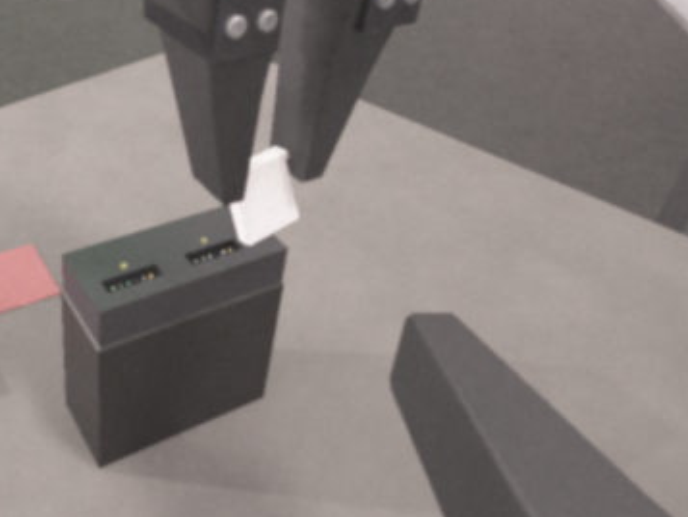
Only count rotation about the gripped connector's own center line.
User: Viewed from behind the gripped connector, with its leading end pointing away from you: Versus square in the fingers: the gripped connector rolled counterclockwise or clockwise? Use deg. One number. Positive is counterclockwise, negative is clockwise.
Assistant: -2
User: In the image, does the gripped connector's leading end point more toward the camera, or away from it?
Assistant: Away
